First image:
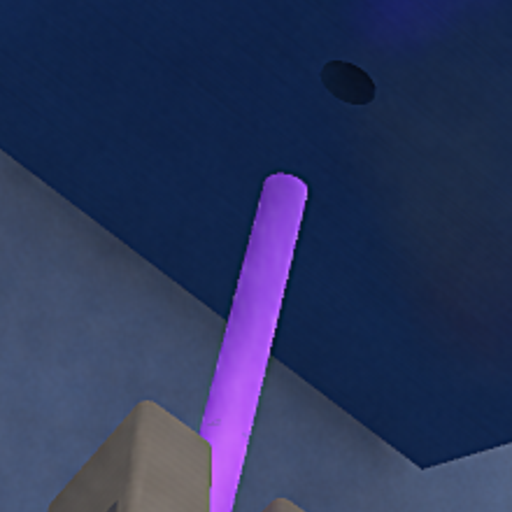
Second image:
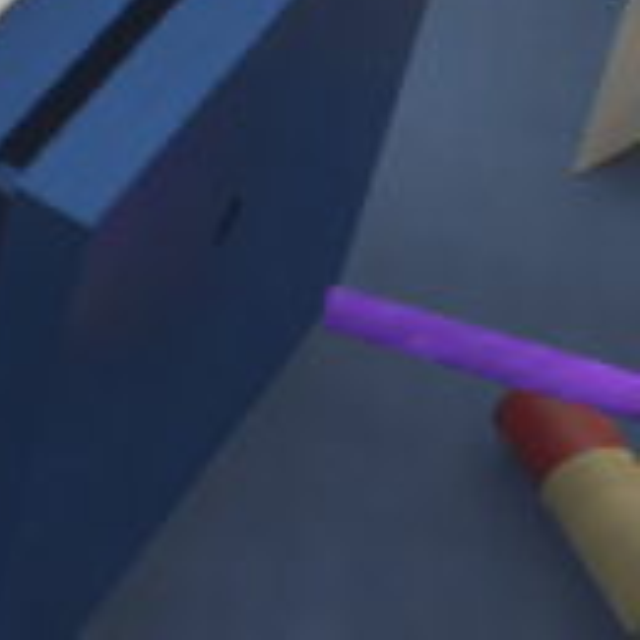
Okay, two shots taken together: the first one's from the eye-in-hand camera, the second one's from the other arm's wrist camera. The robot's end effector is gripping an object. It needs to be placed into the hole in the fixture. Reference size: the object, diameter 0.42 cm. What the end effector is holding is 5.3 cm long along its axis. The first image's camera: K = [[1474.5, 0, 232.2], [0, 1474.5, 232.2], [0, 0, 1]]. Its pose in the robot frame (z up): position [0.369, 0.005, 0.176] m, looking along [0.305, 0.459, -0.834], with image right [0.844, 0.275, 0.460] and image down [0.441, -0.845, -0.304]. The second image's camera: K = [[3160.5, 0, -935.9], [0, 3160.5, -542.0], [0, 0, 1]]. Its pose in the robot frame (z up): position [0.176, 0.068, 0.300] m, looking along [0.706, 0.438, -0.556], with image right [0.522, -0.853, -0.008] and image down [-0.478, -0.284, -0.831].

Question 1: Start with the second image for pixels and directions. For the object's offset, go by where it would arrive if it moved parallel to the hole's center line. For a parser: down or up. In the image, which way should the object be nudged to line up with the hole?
up

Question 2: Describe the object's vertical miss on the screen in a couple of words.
Too far down

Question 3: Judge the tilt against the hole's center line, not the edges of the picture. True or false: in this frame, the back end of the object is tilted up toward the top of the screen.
True

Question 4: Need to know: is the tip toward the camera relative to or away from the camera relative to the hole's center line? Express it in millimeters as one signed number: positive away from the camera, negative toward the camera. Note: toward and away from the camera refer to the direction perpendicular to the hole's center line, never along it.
4.2

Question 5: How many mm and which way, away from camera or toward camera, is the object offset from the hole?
4.2 mm away from the camera.

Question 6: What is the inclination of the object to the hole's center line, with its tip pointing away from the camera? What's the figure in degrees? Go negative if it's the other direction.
-2

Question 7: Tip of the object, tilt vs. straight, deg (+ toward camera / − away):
2°

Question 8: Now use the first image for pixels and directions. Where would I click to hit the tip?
[285, 187]

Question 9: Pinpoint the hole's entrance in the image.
[348, 83]

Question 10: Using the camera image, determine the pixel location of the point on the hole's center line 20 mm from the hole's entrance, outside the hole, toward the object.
[258, 238]

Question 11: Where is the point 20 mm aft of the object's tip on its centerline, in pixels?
[241, 365]

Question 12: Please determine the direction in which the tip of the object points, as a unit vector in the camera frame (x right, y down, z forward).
[0.21, -0.79, 0.57]

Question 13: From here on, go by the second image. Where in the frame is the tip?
[327, 308]

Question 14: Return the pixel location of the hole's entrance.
[227, 222]

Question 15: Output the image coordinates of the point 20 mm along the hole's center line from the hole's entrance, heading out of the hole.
[429, 332]

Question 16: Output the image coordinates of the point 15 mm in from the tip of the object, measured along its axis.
[496, 357]

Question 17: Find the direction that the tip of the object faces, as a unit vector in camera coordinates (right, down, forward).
[-0.84, -0.17, 0.52]

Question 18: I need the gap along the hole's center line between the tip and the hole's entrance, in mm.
10.7 mm

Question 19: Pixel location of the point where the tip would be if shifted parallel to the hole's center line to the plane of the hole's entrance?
[222, 250]

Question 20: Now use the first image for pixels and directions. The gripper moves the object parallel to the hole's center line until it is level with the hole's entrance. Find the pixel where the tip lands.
[331, 109]

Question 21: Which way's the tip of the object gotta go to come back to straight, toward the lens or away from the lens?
Toward

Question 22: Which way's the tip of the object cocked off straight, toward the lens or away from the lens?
Away
